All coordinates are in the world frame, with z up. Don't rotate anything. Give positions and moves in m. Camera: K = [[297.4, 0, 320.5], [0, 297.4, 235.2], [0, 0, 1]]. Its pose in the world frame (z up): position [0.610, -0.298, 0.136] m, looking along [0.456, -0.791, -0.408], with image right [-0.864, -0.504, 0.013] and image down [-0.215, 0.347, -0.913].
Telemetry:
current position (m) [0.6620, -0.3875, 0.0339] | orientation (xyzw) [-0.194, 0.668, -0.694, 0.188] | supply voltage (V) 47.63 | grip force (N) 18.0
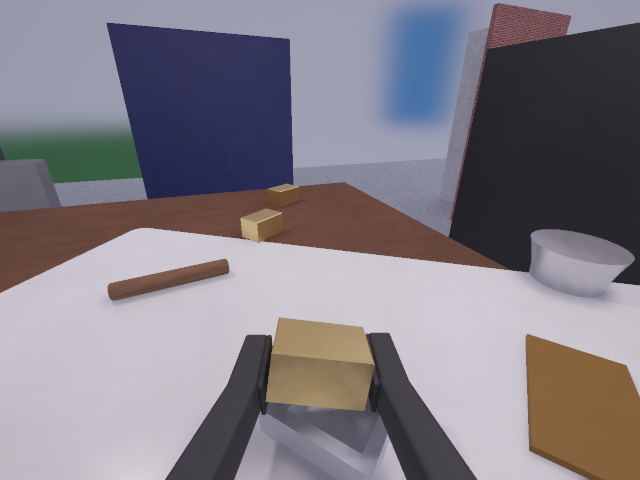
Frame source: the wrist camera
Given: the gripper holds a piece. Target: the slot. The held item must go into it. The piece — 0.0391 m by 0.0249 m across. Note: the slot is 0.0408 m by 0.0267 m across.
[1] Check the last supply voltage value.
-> 47.63 V
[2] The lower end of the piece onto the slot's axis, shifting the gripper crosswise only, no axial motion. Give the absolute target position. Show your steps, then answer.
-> Now at [0.6620, -0.3875, 0.0339]
Move by [-0.0067, -0.0036, 0.0000]
x: 0.6620 - 0.0067 = 0.6553
y: -0.3875 - 0.0036 = -0.3911
z: 0.0339 + 0.0000 = 0.0339
Answer: [0.6553, -0.3911, 0.0339]
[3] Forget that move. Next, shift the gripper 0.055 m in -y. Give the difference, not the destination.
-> [0.0000, -0.0550, 0.0000]
